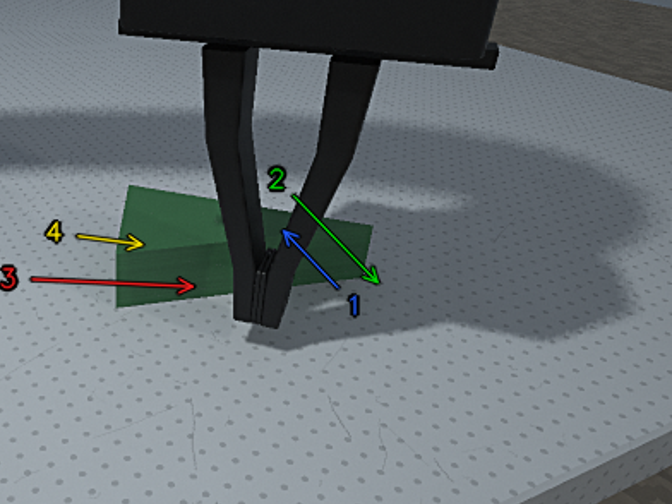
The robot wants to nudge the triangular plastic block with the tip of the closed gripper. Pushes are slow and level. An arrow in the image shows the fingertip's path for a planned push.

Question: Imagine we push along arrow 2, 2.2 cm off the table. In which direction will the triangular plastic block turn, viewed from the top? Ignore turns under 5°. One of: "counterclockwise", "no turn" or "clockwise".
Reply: clockwise
